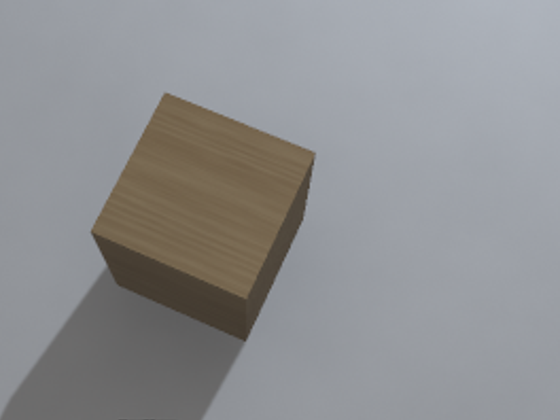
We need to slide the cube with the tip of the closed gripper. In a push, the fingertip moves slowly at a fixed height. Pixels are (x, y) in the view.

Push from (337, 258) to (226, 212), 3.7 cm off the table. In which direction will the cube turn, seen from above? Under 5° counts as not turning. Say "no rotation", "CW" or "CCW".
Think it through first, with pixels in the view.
In the view, it goes mostly left.
The center of mass is at (207, 224). Projected to the push's height, it's at (205, 204).
The push's line passes through the center of mass.
Pushing left, through the center of mass, slides it with almost no turn.
Answer: no rotation
